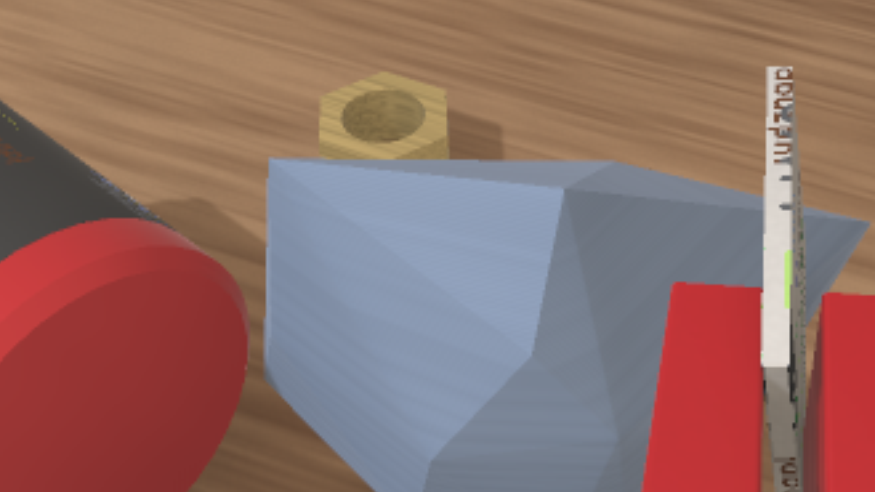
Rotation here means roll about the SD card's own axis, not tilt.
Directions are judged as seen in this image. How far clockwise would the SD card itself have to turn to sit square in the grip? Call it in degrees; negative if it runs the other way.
+8

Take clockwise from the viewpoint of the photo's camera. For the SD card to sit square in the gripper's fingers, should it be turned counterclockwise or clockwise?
Clockwise

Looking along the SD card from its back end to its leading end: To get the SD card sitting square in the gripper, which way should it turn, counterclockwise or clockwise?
Clockwise

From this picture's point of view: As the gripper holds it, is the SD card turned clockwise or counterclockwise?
Counterclockwise
